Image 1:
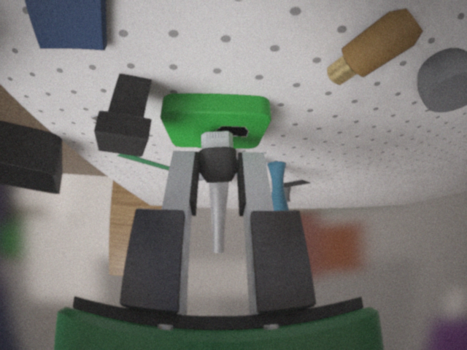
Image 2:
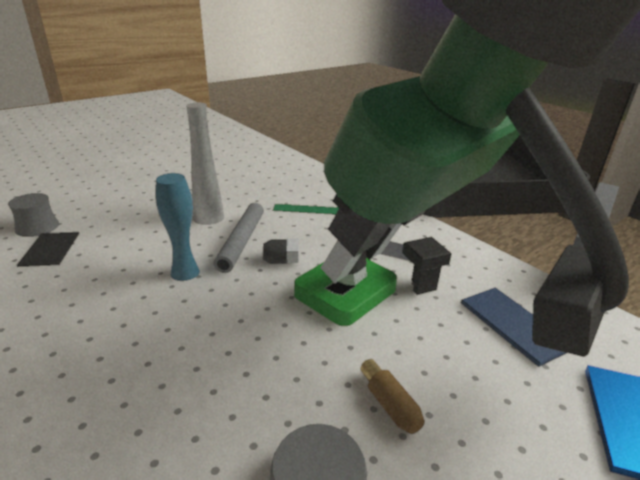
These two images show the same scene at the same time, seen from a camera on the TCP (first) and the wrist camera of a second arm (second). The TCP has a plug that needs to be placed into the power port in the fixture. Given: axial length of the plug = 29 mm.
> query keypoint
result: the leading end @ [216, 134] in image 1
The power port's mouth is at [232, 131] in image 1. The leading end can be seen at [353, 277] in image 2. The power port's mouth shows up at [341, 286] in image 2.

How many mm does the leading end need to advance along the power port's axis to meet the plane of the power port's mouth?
4 mm
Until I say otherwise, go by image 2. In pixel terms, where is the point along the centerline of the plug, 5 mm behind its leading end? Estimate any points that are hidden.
[352, 272]
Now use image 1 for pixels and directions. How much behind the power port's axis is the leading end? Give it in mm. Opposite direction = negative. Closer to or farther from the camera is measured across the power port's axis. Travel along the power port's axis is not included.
-3
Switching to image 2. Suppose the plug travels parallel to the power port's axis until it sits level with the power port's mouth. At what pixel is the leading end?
[353, 282]
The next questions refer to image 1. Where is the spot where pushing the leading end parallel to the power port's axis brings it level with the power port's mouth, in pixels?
[217, 128]
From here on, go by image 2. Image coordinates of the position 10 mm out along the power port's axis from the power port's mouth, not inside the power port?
[342, 275]
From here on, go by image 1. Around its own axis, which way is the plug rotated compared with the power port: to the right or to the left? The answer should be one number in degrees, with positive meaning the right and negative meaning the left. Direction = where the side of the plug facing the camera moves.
0
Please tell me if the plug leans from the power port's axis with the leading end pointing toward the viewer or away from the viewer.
toward
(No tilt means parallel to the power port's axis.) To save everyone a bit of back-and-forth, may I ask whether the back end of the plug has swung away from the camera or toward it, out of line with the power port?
Away
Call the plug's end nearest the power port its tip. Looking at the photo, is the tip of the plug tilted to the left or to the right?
To the left.
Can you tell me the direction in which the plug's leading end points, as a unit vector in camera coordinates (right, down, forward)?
[-0.06, -0.99, 0.09]
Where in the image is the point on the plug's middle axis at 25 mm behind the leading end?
[218, 175]
